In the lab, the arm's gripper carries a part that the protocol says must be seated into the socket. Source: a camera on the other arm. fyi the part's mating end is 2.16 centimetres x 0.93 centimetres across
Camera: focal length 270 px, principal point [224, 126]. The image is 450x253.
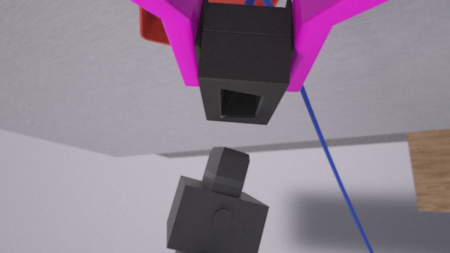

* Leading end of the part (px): [230, 150]
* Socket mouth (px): [239, 106]
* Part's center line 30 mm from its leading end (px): [204, 243]
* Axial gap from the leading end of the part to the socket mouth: 13.5 mm
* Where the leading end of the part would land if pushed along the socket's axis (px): [233, 111]
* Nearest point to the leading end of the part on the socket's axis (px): [236, 147]
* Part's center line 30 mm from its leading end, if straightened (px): [222, 250]
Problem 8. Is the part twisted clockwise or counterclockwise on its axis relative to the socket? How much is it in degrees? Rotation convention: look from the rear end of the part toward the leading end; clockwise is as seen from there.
Clockwise, 13.7 deg
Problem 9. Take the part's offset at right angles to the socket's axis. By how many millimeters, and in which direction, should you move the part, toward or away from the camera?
4.8 mm toward the camera
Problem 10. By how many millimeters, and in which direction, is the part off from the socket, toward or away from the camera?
4.8 mm away from the camera
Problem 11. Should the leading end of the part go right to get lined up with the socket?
Yes
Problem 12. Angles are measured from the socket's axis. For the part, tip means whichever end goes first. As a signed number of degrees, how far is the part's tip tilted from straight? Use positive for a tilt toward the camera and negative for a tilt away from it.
+7.4°
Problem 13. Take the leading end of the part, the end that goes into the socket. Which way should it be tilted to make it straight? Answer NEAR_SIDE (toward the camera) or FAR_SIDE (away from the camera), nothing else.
FAR_SIDE
